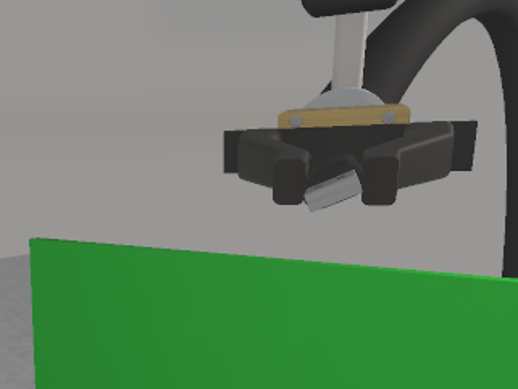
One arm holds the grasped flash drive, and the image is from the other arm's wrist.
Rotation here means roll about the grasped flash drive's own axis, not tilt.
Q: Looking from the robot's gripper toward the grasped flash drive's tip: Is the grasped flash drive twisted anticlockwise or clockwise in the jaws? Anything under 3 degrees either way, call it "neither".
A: clockwise
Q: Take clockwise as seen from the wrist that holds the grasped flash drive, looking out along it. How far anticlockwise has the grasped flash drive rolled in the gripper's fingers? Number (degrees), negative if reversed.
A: -23.6
